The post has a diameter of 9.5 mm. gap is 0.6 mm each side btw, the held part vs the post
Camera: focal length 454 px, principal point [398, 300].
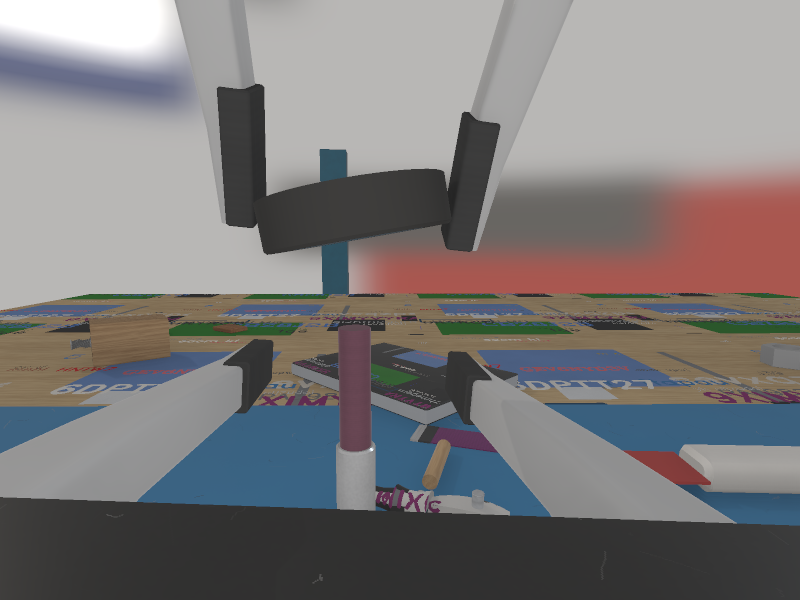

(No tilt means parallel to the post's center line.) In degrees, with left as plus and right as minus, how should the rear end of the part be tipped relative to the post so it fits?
-10°
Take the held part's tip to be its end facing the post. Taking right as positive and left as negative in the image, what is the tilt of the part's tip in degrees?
10°
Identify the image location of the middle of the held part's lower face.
[359, 238]
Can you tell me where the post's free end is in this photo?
[354, 327]
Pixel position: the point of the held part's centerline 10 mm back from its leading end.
[352, 202]
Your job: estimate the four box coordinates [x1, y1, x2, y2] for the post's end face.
[338, 324, 370, 330]
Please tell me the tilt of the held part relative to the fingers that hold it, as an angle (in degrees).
28 degrees
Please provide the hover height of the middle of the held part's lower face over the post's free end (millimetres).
25.5 mm
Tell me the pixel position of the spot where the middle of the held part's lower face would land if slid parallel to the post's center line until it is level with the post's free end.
[359, 328]
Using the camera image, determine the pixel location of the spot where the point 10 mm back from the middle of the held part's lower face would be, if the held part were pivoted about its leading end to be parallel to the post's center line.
[358, 202]
